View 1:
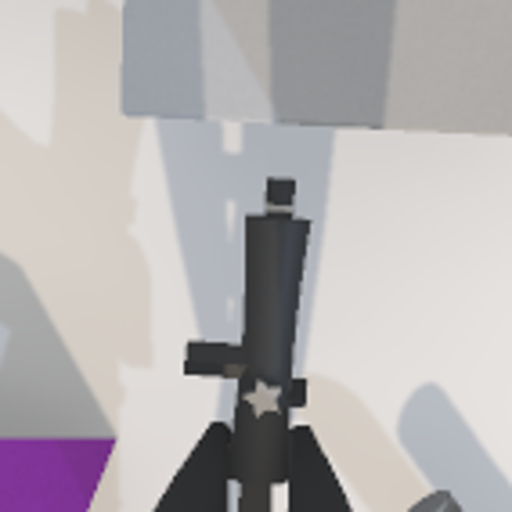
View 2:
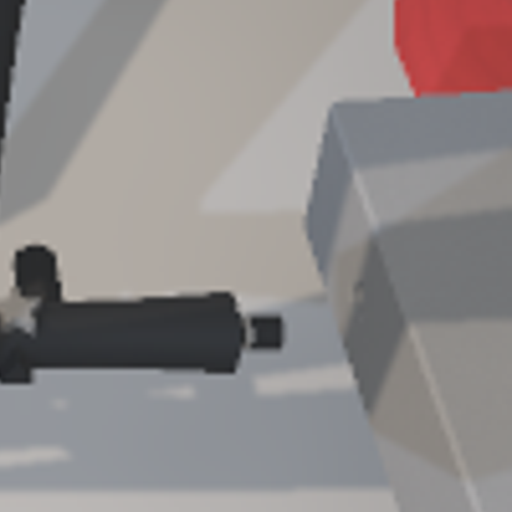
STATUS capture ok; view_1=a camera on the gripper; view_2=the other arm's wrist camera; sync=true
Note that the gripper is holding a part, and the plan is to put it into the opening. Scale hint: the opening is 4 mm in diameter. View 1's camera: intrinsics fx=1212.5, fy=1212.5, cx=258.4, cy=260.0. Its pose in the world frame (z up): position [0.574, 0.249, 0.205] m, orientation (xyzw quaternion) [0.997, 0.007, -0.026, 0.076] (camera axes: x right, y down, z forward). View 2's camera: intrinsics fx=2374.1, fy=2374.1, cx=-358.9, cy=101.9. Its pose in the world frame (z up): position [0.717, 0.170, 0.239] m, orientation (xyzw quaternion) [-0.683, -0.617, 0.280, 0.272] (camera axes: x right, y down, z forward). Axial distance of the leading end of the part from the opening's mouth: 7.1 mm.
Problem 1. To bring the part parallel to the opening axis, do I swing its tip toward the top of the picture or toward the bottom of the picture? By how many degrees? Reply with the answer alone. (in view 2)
Up, 3.0 deg
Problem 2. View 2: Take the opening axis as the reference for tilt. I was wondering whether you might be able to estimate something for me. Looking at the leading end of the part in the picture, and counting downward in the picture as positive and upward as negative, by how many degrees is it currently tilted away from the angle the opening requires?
+3.0°
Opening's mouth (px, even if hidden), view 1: (283, 121)
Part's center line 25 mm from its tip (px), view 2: (26, 334)
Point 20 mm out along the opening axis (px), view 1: (275, 287)
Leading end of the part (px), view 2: (279, 332)
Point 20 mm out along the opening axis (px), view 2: (153, 314)
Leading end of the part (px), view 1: (281, 178)
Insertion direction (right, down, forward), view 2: [1.00, -0.06, 0.00]
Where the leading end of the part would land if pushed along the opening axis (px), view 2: (352, 327)
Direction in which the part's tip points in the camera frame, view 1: [0.08, -0.99, -0.11]
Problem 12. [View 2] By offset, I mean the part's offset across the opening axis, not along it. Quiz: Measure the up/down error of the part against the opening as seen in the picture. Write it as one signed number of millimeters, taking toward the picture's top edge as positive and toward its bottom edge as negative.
-2.5 mm
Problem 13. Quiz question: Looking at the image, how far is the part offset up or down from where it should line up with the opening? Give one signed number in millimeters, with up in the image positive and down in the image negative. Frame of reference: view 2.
-2.5 mm
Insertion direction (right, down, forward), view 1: [0.05, -0.99, -0.15]
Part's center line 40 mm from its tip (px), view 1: (255, 496)
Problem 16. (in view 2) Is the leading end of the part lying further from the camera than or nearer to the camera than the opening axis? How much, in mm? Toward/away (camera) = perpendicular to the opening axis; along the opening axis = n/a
Further, 3.0 mm
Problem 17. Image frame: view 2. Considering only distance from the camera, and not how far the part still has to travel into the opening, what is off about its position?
It is too far from the camera
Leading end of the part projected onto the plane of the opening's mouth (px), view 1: (284, 119)
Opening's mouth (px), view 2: (358, 301)
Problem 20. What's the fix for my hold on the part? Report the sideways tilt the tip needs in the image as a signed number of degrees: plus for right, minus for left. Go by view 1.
-1.6°
